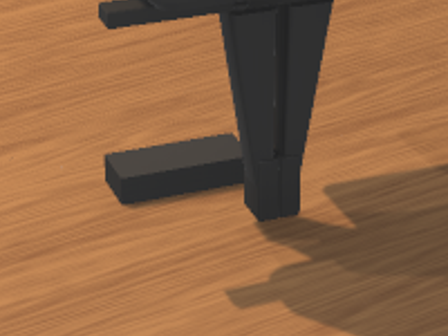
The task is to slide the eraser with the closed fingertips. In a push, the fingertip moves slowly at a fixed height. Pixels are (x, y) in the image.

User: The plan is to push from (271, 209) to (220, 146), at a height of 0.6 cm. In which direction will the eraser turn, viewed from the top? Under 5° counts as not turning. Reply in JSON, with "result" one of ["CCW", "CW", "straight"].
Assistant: {"result": "CCW"}
